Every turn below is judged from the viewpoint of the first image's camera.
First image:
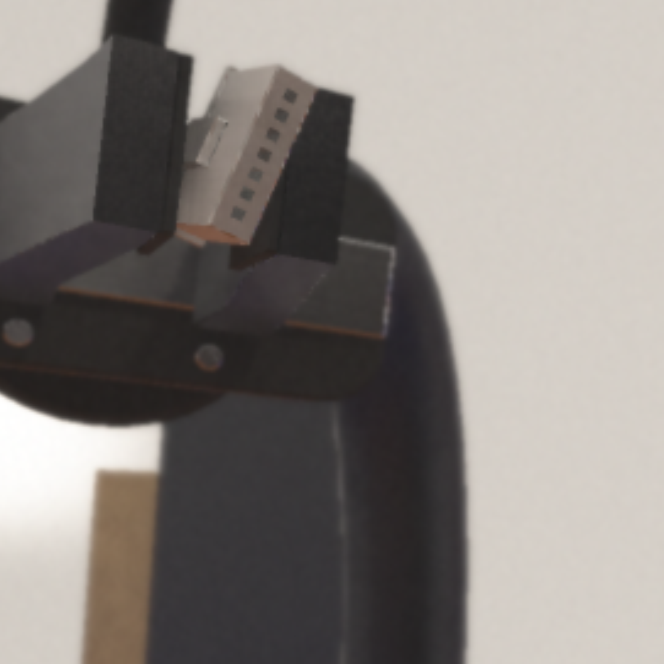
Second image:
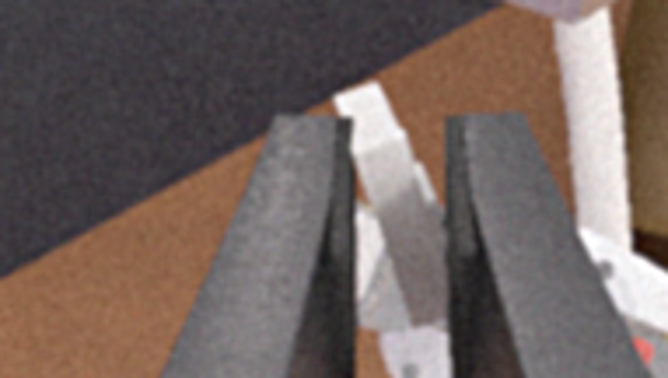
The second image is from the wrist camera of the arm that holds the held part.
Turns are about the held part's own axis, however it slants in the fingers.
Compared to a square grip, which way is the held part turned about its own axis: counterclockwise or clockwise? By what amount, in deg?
Clockwise, 16°
